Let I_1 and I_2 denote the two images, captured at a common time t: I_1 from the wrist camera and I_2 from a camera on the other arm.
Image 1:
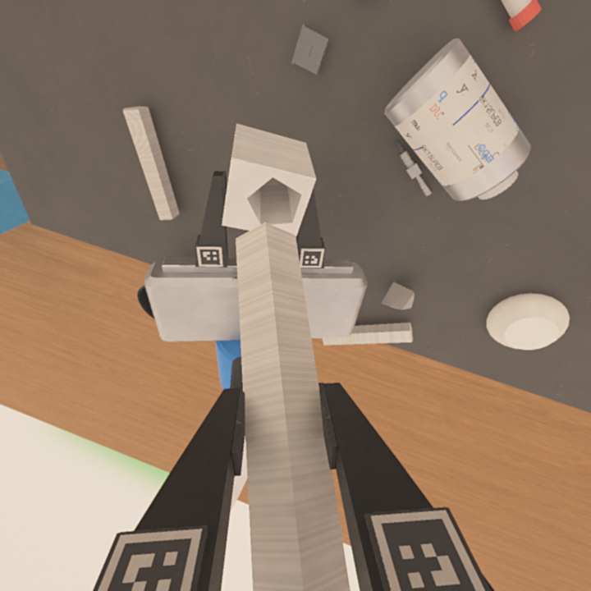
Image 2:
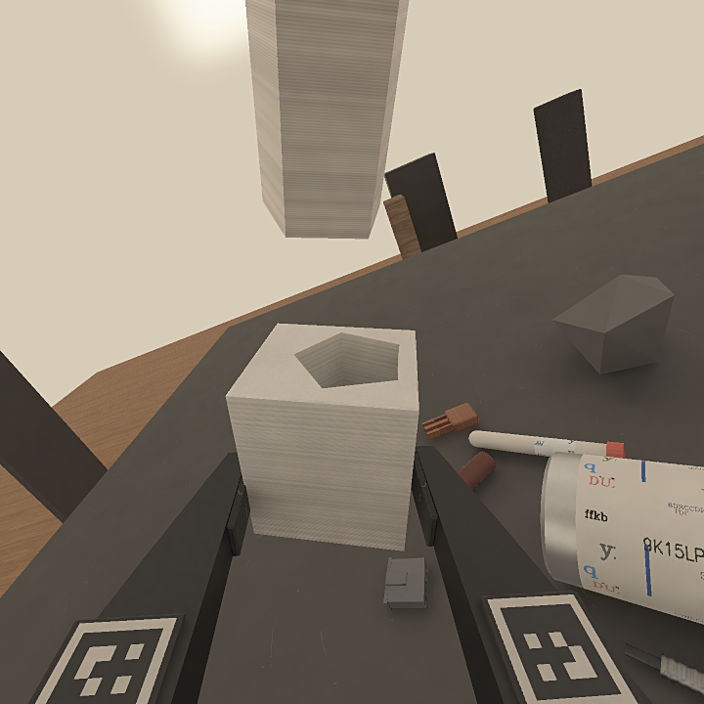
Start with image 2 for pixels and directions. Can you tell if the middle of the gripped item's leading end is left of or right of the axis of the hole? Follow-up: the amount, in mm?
left, 5.1 mm

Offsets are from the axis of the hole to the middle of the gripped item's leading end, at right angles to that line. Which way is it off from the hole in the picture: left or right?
Left

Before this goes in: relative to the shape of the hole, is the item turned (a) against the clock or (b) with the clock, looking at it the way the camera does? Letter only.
b

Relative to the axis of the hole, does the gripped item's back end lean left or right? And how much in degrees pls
right, 4.5°

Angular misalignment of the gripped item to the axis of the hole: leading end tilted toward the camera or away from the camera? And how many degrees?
away, 16.6°

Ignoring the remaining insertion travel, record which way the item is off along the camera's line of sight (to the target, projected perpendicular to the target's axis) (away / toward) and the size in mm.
Away, 0.9 mm
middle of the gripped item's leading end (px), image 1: [266, 242]
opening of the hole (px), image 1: [275, 204]
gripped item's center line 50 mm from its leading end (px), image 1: [278, 360]
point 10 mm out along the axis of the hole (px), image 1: [275, 215]
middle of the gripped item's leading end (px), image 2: [323, 212]
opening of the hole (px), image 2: [350, 357]
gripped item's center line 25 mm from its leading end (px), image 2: [329, 50]
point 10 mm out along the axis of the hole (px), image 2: [350, 319]
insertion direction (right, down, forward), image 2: [0.00, 0.87, 0.49]
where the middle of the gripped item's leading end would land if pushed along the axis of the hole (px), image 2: [329, 356]
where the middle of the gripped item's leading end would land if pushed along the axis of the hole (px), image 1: [264, 202]

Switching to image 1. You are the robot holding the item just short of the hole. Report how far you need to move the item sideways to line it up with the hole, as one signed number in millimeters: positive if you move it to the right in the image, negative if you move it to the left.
+5.0 mm

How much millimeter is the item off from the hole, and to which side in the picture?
5.0 mm to the left
